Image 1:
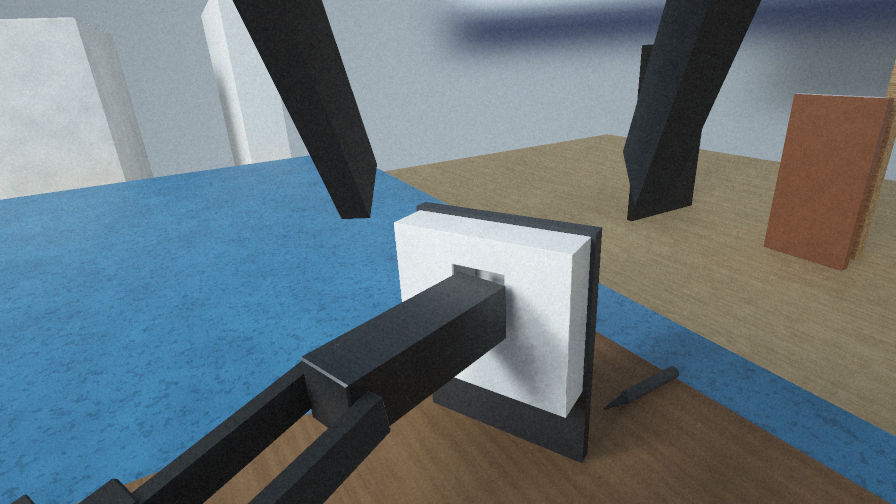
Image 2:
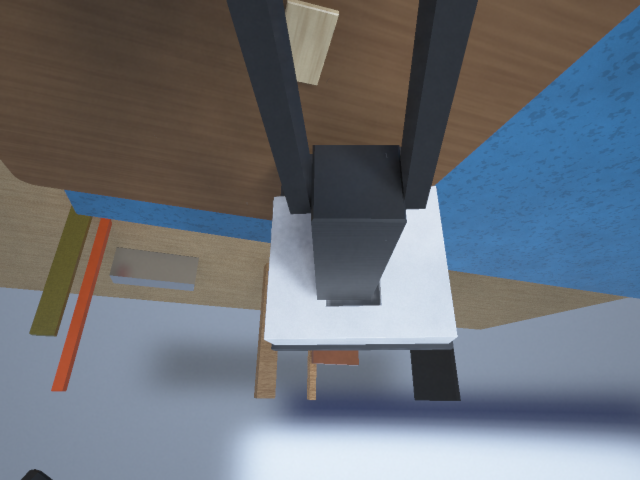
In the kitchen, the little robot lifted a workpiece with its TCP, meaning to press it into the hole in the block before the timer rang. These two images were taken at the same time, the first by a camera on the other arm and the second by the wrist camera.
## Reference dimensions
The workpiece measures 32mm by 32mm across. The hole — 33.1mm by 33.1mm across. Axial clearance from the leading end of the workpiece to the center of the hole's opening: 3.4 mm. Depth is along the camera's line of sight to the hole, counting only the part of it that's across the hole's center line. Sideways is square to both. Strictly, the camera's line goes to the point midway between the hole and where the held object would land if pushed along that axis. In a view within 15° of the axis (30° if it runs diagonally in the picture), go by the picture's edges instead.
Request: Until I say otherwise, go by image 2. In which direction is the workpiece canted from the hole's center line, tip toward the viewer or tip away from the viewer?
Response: away

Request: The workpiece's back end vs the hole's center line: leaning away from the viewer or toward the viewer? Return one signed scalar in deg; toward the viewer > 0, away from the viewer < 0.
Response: 1.5

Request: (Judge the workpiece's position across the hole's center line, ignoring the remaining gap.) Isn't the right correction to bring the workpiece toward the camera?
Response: Yes

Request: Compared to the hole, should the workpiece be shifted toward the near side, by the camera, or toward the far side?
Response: Toward the near side, 2.7 mm.

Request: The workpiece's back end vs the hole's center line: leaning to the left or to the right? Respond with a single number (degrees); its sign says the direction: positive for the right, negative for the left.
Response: 7.4

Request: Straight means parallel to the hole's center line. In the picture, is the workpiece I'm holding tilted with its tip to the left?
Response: Yes

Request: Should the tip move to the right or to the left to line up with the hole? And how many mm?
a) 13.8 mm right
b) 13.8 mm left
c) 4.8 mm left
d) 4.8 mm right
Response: d

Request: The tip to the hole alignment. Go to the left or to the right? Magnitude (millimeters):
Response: right, 4.8 mm

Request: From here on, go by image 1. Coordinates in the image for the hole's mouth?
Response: (478, 296)

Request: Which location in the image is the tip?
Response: (483, 303)

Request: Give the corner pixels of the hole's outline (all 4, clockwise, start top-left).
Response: (452, 264), (503, 275), (504, 328), (455, 314)

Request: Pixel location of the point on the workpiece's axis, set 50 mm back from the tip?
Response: (421, 343)

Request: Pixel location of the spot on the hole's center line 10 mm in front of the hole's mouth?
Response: (469, 303)

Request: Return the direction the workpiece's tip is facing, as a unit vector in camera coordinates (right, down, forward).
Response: [0.66, -0.32, 0.68]

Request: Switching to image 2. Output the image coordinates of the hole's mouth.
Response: (352, 279)

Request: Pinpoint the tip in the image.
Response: (343, 275)

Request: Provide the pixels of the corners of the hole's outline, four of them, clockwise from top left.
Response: (325, 255), (377, 253), (380, 304), (325, 305)

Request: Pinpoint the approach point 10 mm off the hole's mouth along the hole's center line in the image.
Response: (351, 273)

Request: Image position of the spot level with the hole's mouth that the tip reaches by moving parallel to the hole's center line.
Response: (343, 276)

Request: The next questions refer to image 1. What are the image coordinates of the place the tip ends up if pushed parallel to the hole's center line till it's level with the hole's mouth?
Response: (486, 301)
